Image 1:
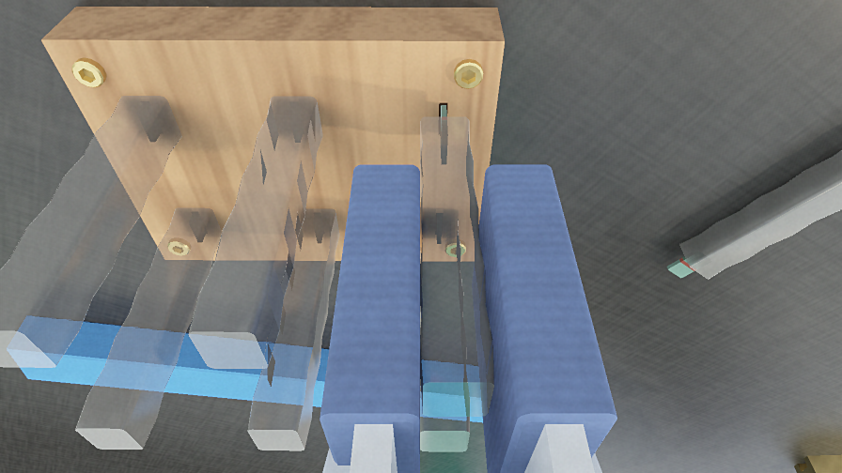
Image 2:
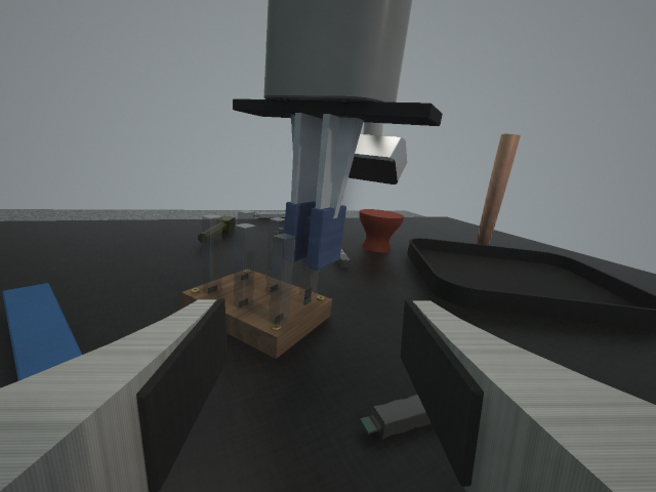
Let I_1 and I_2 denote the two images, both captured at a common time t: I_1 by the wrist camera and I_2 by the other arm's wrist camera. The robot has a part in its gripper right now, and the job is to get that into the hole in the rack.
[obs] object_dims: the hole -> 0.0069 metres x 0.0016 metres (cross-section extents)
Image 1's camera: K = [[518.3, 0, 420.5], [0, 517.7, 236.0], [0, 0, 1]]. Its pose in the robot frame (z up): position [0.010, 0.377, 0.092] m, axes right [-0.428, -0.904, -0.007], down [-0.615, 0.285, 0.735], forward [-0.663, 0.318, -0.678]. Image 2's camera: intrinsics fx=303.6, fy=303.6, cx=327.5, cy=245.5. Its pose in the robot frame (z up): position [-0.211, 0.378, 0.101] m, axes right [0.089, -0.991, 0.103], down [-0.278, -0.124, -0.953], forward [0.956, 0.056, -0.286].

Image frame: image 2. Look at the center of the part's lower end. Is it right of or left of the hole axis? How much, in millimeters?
0.0 mm
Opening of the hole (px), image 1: (442, 119)
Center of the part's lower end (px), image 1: (443, 119)
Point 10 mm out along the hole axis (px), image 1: (444, 153)
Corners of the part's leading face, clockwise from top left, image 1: (440, 104), (446, 104), (445, 133), (439, 133)
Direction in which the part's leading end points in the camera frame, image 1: [0.00, -0.74, 0.68]
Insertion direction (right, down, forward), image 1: [0.01, -0.74, 0.68]
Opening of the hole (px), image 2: (307, 302)
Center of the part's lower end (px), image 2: (307, 302)
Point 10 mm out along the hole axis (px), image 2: (308, 287)
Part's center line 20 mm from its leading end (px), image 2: (310, 272)
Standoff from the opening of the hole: 0.2 mm
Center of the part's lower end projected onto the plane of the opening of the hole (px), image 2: (307, 302)
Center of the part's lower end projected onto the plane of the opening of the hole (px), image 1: (443, 119)
